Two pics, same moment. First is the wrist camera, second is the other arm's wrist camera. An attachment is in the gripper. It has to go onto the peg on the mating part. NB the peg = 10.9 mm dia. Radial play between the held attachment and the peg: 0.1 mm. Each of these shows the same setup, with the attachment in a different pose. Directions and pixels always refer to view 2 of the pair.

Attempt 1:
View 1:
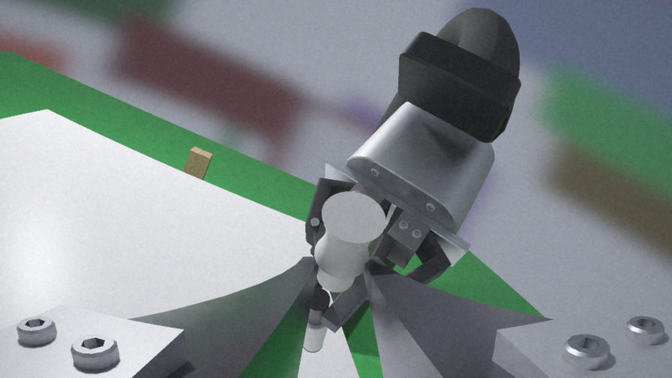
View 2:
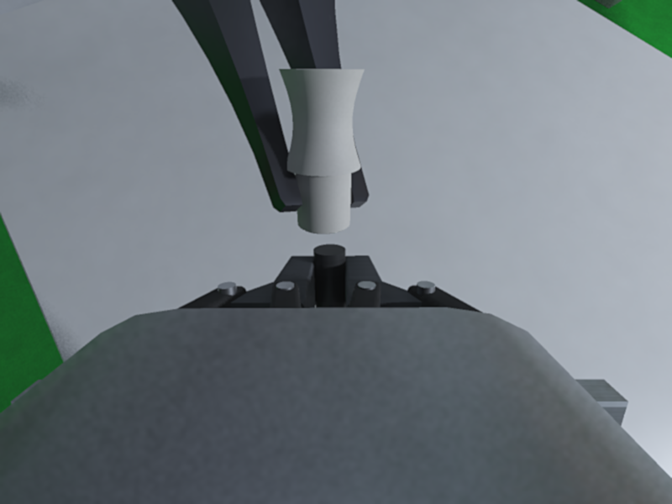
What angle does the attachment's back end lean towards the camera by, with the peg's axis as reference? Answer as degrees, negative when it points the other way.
7
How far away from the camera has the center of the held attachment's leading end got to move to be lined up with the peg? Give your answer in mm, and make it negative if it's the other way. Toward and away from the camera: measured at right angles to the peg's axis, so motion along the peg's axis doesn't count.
9.4
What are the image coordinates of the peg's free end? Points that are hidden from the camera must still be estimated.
(329, 249)
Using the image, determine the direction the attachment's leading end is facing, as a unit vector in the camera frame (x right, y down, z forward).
[0.00, 0.88, 0.47]

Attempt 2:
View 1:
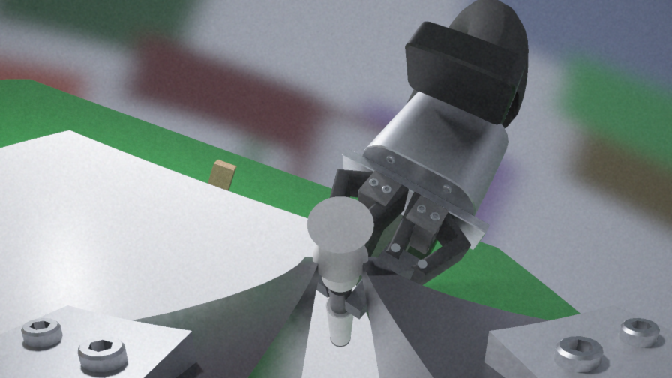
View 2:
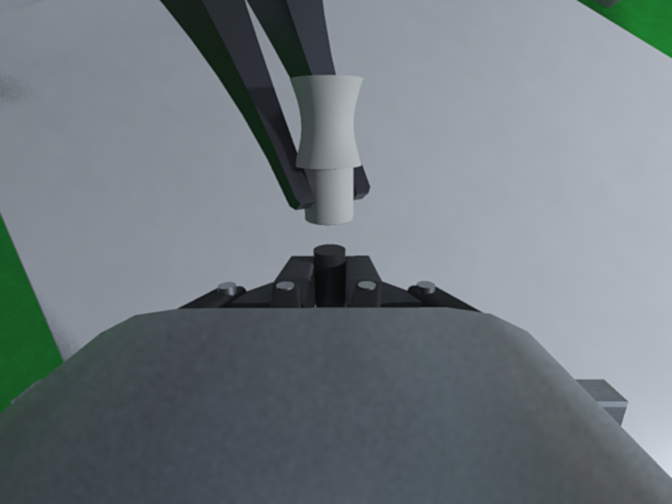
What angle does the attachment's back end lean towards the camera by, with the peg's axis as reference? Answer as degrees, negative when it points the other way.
0
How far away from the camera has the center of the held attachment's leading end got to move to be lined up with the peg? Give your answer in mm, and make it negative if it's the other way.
0.0
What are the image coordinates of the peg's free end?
(329, 249)
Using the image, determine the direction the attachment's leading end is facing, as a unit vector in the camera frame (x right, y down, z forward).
[0.01, 0.93, 0.36]
